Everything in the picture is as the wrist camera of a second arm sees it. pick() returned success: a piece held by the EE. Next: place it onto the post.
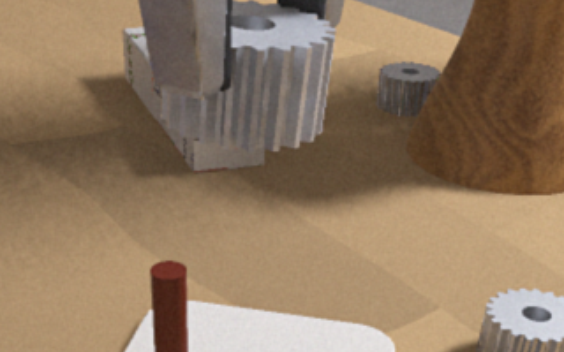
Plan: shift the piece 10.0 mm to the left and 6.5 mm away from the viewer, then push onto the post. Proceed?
No. Swing the piece's tail end 4 degrees to the left, pivoting on its lower end. Then make that move, and push it straight on.

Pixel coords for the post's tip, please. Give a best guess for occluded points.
(168, 269)

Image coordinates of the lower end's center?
(241, 119)

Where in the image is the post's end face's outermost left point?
(150, 269)

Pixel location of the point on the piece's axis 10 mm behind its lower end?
(249, 35)

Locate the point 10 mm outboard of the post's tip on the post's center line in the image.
(166, 207)

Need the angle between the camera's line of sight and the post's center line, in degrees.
60 degrees

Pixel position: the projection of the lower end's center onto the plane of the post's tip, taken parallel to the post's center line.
(237, 292)

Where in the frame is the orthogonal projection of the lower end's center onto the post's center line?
(162, 100)
